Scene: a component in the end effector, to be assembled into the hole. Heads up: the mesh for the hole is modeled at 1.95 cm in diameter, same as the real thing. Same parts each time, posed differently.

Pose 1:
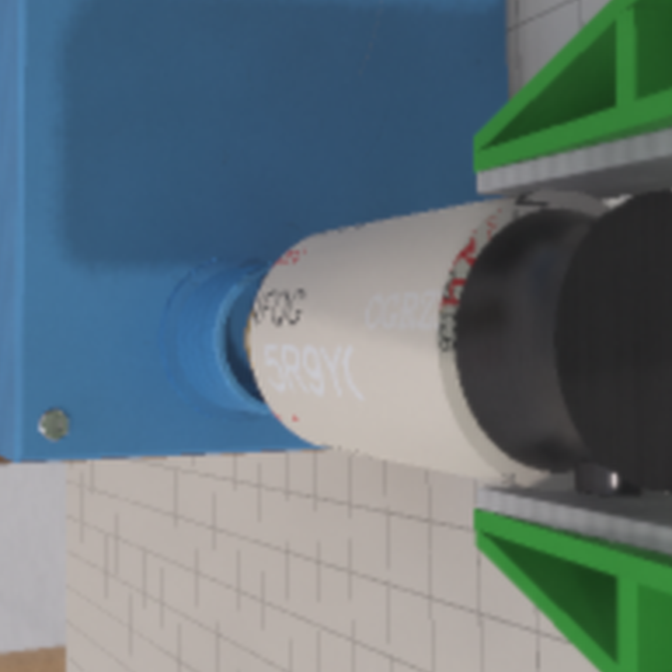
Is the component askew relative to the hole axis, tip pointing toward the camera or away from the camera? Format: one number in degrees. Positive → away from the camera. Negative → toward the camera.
0
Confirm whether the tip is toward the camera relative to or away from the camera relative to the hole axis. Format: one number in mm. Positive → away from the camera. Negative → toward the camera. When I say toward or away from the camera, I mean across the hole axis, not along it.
0.0
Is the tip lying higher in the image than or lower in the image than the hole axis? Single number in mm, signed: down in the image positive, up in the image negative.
0.0
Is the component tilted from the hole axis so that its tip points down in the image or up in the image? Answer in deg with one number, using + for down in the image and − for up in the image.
0
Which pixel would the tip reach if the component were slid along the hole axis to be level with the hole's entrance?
(285, 339)
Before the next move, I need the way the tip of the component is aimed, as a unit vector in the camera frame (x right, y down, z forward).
[-0.39, 0.02, 0.92]

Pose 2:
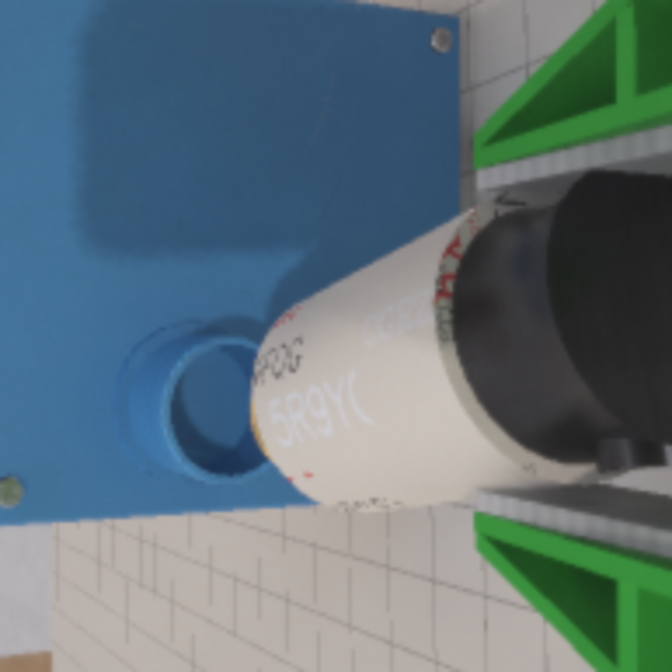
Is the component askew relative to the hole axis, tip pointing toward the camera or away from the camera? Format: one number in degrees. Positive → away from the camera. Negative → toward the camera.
2
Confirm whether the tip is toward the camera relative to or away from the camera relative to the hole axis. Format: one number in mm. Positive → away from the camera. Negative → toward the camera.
5.4
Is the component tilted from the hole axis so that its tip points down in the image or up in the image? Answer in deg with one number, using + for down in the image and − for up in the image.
13
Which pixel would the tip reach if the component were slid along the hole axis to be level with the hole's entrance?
(264, 410)
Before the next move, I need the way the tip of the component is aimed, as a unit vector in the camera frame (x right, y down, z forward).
[-0.37, 0.24, 0.90]

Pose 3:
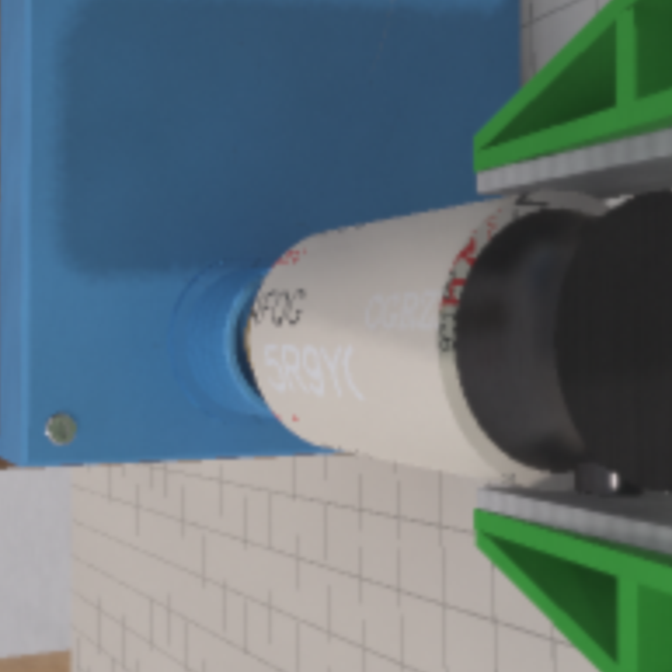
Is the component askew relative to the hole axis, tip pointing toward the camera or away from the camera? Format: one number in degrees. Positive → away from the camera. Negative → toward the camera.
0
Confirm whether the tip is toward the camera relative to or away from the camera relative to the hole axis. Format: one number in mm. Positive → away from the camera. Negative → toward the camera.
0.0
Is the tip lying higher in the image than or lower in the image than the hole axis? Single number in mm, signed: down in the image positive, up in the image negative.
-0.3
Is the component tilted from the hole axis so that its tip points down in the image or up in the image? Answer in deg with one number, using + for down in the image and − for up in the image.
0
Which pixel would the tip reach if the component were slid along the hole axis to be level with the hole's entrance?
(297, 339)
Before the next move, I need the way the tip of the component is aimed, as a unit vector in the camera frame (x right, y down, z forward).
[-0.39, 0.02, 0.92]

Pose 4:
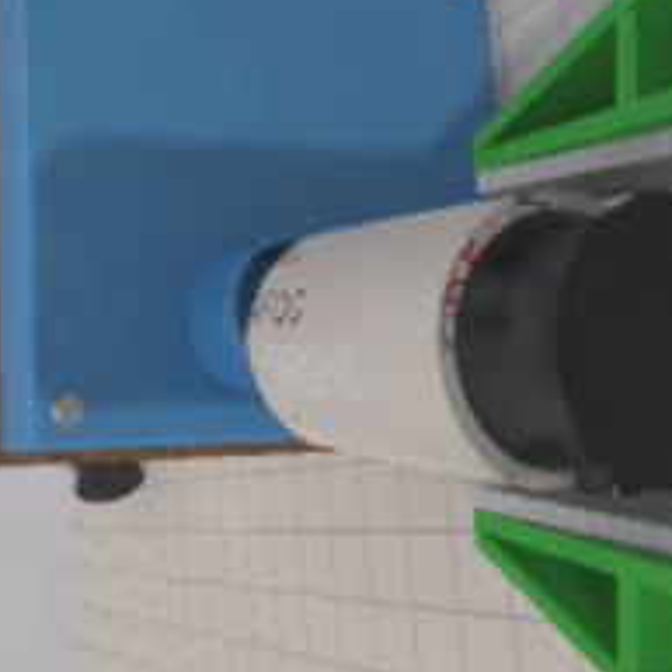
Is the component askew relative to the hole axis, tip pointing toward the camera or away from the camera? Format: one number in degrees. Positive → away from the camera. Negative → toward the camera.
3
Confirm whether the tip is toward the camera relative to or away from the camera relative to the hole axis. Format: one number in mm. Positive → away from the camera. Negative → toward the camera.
-2.2
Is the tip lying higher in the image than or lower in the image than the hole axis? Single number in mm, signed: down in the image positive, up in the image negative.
4.3
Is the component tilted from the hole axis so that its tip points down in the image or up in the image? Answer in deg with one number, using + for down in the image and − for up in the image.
-7
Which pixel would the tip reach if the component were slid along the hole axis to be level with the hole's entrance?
(293, 340)
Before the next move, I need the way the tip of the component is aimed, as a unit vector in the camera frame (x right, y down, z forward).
[-0.39, 0.02, 0.92]
